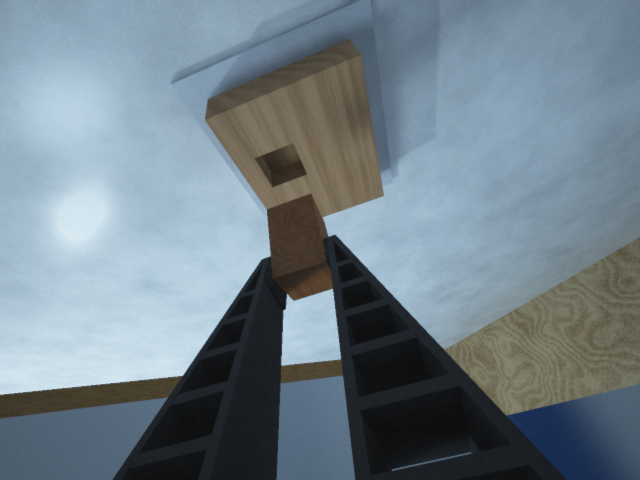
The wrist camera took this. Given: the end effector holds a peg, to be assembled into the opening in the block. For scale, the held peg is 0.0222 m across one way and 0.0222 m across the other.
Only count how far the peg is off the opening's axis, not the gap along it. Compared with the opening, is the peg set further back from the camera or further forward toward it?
Further forward
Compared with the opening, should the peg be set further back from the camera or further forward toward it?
Further back
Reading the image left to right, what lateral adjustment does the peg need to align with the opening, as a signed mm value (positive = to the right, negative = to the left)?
-3.7 mm
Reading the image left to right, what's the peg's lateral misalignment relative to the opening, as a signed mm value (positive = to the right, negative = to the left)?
+3.7 mm
